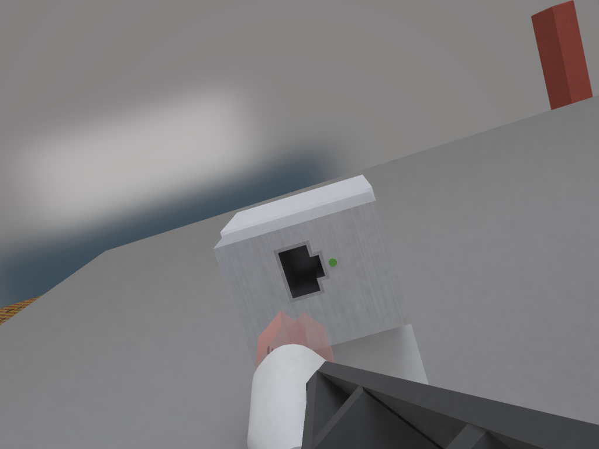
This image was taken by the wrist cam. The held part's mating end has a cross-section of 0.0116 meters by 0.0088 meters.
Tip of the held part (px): [294, 341]
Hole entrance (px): [299, 271]
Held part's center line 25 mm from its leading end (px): [301, 421]
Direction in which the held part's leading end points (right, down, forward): [-0.05, -0.21, 0.98]
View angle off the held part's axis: 25°

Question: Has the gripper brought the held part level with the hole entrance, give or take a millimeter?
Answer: No
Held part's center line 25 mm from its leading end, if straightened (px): [286, 419]
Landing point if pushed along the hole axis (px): [301, 279]

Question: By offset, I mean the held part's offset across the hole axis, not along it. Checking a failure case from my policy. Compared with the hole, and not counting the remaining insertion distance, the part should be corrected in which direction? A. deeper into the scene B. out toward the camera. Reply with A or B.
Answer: B

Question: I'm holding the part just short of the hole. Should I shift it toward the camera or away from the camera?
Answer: I should shift it toward the camera.

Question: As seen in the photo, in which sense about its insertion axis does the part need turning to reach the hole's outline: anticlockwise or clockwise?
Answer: clockwise

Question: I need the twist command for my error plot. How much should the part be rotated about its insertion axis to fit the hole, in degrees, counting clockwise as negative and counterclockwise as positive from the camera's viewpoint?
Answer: -34°

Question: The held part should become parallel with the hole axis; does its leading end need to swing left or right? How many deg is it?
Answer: Right, 5°

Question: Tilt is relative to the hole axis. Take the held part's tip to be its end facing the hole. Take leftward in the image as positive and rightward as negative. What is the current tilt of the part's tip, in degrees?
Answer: 5°
